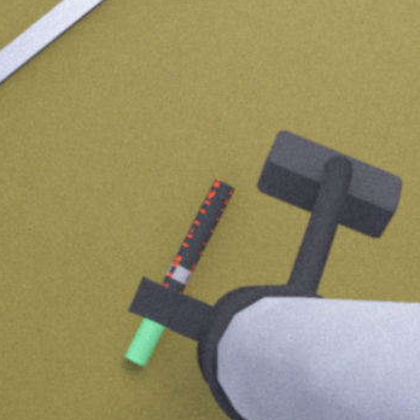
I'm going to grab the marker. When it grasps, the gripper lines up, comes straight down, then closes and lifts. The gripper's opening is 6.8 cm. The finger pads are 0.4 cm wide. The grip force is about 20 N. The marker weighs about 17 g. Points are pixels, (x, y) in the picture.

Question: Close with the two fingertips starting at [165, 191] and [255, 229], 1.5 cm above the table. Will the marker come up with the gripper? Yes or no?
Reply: No
